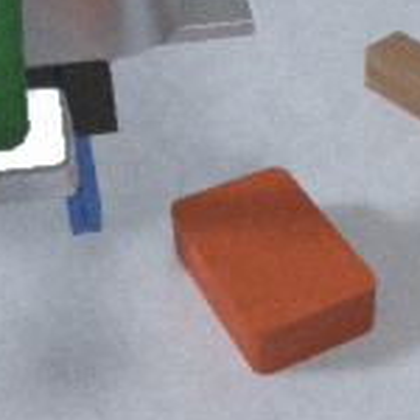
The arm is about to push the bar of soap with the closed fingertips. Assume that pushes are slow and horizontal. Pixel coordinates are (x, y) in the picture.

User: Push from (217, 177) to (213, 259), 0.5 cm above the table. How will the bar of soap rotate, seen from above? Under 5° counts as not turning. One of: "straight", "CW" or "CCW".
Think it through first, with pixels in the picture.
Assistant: In the picture, it goes mostly down.
The center of mass is at (270, 264). Projected to the push's height, it's at (271, 276).
The push's line passes left of the center of mass.
Pushing down, left of the center of mass, turns it counterclockwise.
Answer: CCW
